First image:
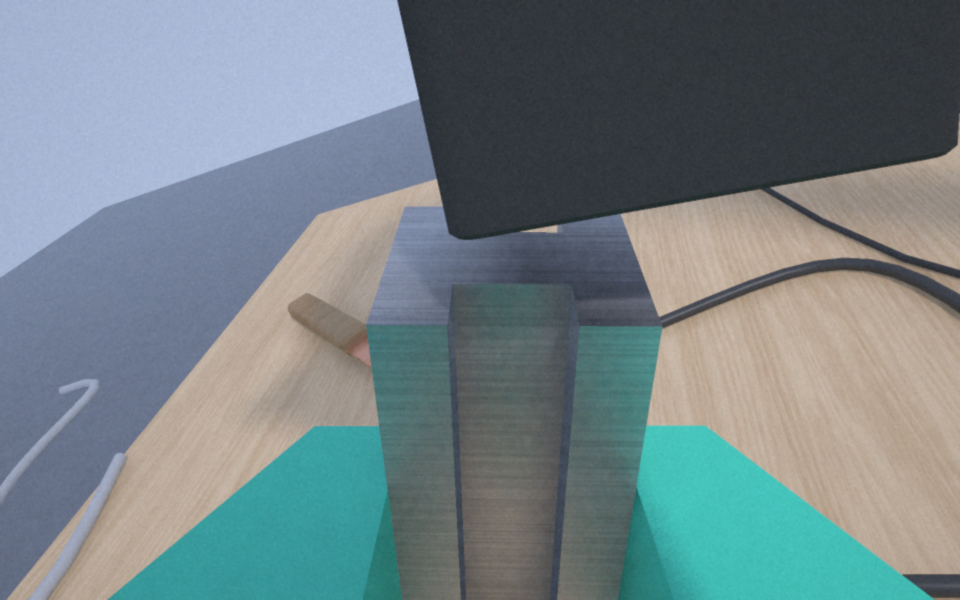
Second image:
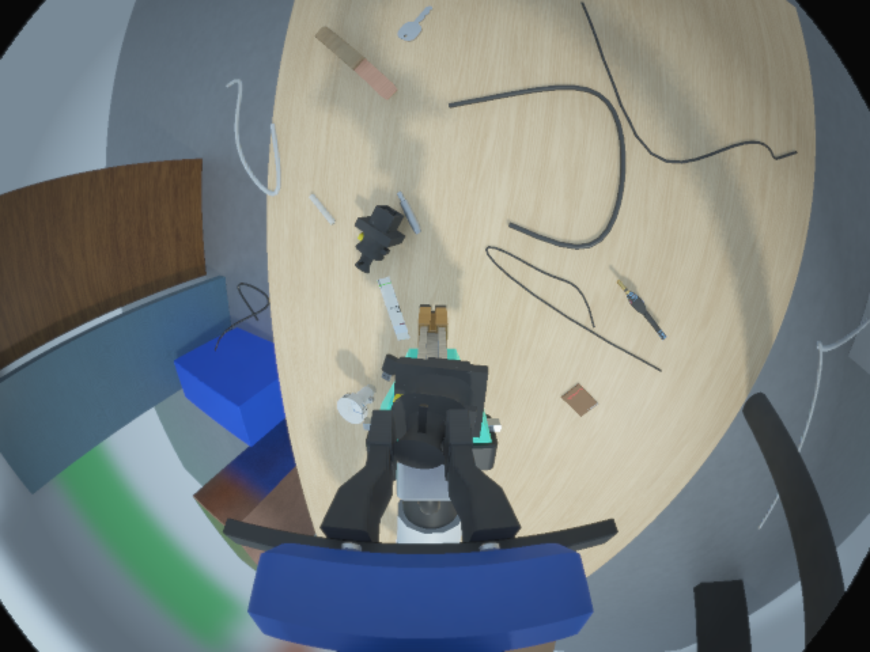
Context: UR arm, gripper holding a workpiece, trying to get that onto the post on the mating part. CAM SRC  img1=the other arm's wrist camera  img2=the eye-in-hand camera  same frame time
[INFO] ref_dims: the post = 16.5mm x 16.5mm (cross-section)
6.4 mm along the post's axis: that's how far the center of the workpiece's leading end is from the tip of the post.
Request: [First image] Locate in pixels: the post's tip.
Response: (511, 256)
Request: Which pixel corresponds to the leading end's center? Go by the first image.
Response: (649, 161)
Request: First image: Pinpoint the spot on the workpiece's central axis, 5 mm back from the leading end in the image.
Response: (640, 77)
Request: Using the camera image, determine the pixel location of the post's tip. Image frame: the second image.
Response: (432, 373)
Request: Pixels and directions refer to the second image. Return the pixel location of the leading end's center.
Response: (447, 379)
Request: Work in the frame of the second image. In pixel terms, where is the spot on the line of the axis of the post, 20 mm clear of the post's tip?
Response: (431, 394)
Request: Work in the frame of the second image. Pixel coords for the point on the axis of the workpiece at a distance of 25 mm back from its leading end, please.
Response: (439, 399)
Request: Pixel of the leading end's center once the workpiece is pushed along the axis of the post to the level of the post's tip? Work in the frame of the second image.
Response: (447, 372)
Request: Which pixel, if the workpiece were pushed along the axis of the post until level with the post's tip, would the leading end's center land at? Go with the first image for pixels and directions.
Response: (637, 253)
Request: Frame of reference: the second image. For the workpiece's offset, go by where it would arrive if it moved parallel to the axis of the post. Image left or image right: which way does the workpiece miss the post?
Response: Image right
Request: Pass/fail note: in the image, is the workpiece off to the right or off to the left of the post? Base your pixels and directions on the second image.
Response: Off to the right
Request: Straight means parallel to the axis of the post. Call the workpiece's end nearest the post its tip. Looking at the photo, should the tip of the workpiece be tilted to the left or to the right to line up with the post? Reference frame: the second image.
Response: To the left.
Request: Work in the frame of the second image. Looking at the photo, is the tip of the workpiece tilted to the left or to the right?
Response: To the right.
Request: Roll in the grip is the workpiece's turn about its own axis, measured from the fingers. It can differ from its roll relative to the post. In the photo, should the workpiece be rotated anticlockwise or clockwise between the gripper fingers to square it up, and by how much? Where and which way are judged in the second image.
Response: It should be rotated 2° anticlockwise between the fingers.
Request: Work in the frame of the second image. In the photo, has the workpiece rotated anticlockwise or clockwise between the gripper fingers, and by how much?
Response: It has rotated 2° clockwise between the fingers.
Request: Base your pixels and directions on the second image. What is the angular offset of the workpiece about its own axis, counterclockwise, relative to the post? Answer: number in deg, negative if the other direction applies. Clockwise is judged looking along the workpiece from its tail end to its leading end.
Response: 0
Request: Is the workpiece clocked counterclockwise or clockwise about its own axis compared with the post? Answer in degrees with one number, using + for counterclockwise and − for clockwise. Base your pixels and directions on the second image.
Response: 0
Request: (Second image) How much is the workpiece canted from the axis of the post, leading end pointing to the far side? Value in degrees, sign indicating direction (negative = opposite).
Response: 12
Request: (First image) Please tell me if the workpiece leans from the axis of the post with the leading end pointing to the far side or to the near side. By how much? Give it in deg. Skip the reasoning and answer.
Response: 10° to the near side
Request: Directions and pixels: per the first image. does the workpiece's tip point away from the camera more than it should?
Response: no
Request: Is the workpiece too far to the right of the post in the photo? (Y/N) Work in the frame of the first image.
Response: Y
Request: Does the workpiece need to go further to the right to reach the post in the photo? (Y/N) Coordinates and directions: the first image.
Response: N
